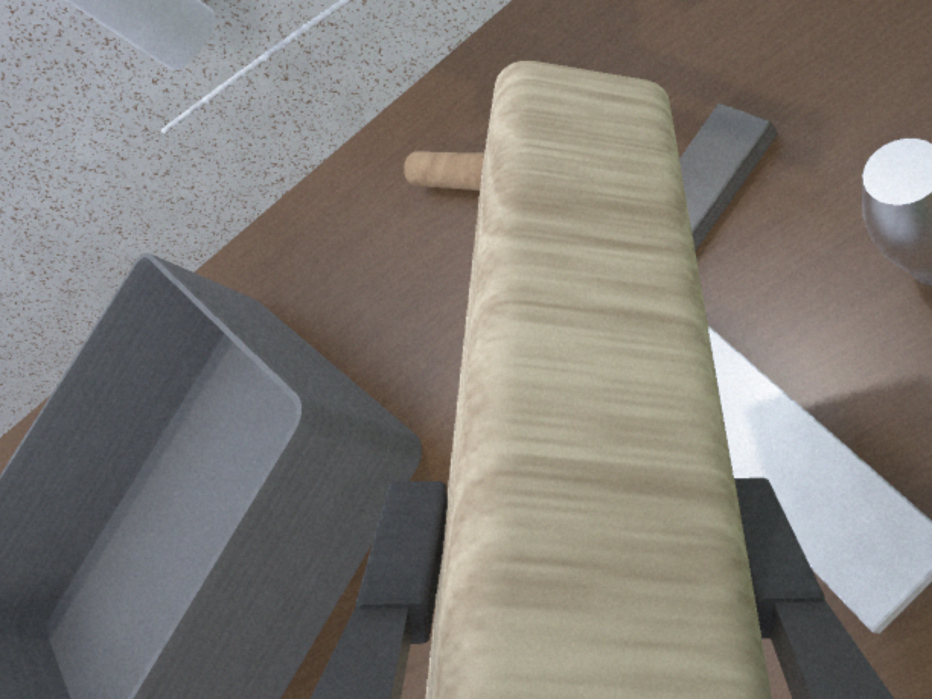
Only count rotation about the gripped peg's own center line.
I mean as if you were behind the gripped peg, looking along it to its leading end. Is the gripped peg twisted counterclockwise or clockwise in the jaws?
clockwise
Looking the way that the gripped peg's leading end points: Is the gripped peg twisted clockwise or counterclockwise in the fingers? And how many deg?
clockwise, 10°
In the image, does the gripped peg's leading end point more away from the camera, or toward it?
away
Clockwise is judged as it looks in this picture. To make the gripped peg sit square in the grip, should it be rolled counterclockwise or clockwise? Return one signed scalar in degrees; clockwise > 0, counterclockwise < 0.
-10
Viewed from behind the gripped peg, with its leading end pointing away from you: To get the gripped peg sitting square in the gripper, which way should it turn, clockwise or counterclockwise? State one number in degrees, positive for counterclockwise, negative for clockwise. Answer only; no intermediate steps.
+10
